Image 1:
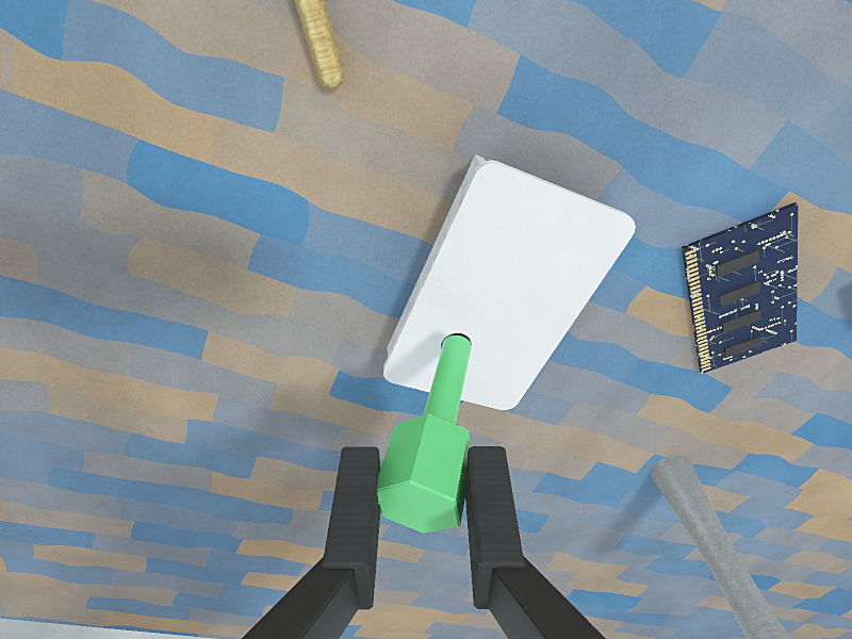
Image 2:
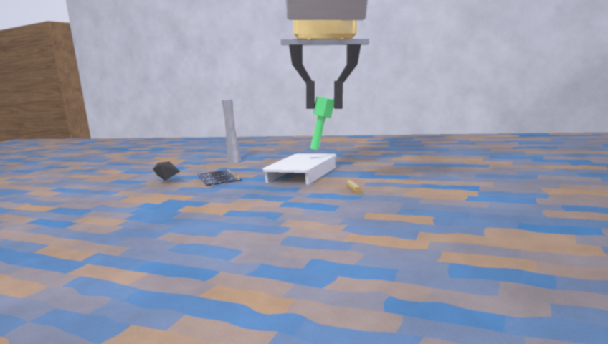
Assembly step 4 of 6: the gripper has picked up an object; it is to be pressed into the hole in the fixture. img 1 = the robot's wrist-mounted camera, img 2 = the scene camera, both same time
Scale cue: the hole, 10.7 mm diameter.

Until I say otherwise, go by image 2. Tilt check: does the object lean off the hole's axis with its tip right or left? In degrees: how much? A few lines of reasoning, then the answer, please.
Tip at (314, 148)
50 mm back along its center line: (324, 104)
If it were straight, that would be at (311, 103)
The difference has a component of 13.2 px right
At about 0.92 px/mm, that's 13.2 / 0.92 = 14.3 mm
Its back end leans asin(14.3 / 50) = 17° that way, so its tip points left
Answer: Left, 17 degrees

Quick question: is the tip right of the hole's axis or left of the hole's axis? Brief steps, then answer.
Tip at (314, 148), hole at (313, 157)
Gap along the axis ≈ 11.5 mm
Pushed straight in, it lands at (315, 159)
Its miss has a component of 1.0 px right
Scale that way ≈ 0.89 px/mm
Offset = 1.0 / 0.89 = 1.1 mm
Answer: Right

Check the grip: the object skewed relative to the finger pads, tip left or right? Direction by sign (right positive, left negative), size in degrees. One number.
-12

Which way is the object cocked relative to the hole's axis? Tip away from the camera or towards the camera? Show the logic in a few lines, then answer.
If it were straight, the object would be seen about 80° from end-on
It's seen about 85° from end-on
Its back end leans 85 - 80 = 5° away from the camera, so its tip points towards the camera
Answer: Towards

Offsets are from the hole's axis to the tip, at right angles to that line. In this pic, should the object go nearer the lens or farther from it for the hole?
Farther

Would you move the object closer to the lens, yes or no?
No

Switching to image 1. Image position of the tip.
(457, 346)

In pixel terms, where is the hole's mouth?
(456, 345)

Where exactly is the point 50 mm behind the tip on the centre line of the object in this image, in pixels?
(423, 483)

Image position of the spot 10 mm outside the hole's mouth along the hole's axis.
(460, 364)

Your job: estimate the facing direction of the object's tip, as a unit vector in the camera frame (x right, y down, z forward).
[0.21, -0.63, 0.75]

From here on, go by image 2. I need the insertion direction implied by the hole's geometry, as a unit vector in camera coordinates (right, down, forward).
[0.08, 0.97, 0.22]

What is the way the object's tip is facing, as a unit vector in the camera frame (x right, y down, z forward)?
[-0.21, 0.97, 0.14]

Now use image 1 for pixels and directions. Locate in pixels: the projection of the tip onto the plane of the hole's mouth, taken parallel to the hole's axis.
(452, 324)
